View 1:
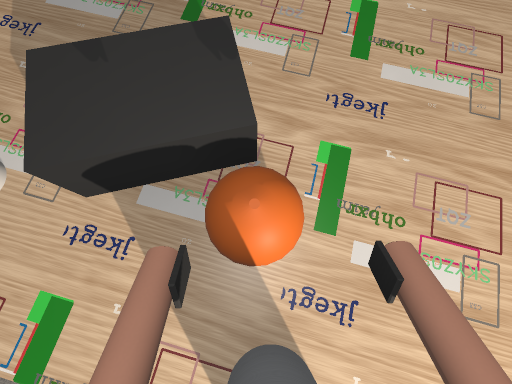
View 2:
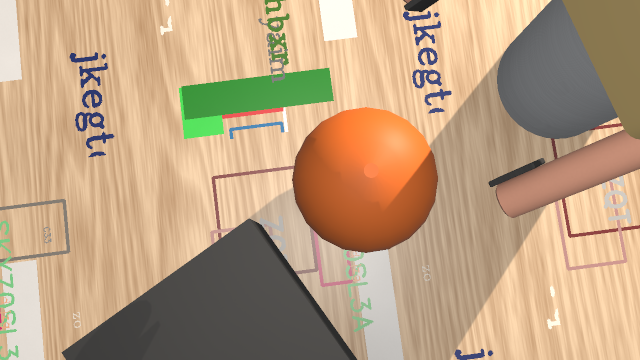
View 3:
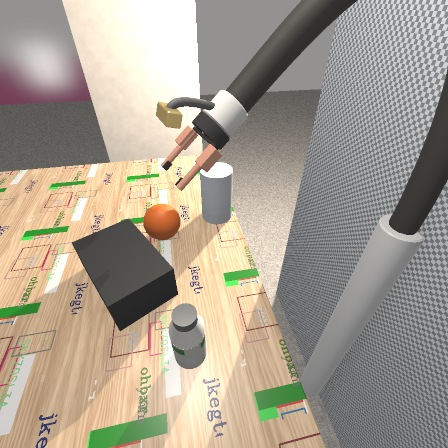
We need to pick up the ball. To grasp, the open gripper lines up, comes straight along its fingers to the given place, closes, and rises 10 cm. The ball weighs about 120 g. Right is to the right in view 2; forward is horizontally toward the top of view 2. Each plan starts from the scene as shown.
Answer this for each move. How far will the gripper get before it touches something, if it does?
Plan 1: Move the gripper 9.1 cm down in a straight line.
About 4.8 cm
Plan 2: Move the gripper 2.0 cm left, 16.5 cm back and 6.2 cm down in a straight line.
About 15.7 cm
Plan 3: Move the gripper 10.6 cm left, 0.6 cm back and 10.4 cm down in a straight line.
About 7.3 cm
